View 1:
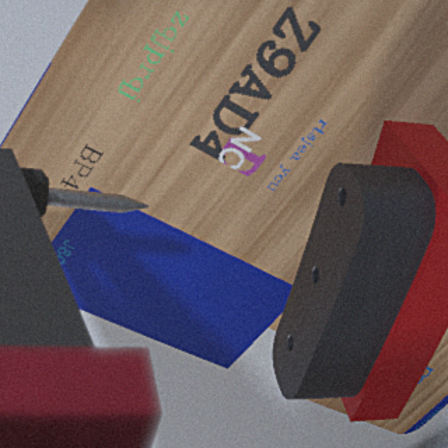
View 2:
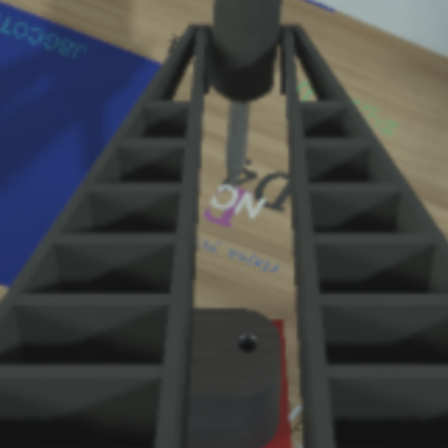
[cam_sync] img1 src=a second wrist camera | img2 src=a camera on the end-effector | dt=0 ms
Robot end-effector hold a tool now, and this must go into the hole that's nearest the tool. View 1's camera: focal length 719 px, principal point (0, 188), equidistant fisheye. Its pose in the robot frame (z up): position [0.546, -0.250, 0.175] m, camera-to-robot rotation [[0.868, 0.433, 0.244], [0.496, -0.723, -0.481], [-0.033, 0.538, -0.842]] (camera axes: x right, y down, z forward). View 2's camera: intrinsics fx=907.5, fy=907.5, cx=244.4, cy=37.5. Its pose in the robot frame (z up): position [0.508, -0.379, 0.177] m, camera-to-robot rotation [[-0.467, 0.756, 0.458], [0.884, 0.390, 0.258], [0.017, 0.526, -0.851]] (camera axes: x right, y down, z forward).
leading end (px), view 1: (148, 206)
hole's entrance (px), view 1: (342, 196)
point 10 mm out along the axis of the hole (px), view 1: (308, 195)
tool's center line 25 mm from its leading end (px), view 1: (48, 196)
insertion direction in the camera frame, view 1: [1.00, 0.04, -0.01]
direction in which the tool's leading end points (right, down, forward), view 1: [0.99, 0.10, 0.03]
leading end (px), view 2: (233, 187)
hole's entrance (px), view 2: (247, 343)
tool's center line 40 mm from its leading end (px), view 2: (246, 26)
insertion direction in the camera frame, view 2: [0.00, 0.85, 0.53]
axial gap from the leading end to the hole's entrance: 54 mm
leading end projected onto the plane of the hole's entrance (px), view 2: (234, 355)
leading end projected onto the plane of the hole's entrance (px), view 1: (343, 214)
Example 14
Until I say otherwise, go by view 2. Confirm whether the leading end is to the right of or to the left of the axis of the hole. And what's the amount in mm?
left, 3 mm
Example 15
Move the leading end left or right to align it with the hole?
right
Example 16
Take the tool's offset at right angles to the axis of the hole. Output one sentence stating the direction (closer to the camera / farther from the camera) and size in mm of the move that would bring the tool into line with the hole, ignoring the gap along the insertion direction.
Move it 4 mm farther from the camera.
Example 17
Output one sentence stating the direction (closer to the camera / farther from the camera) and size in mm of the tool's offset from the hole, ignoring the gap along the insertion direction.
The tool is 4 mm closer to the camera.
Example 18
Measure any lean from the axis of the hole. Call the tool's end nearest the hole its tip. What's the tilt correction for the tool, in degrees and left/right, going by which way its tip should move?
3.9° right
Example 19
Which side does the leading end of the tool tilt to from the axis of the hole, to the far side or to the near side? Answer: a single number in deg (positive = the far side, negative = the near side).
0.1
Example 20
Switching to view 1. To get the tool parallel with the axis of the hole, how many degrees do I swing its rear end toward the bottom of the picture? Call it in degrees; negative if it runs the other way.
3.2
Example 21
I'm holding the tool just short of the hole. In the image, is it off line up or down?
down
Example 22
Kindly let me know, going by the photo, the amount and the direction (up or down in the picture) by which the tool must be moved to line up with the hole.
Up, 5 mm
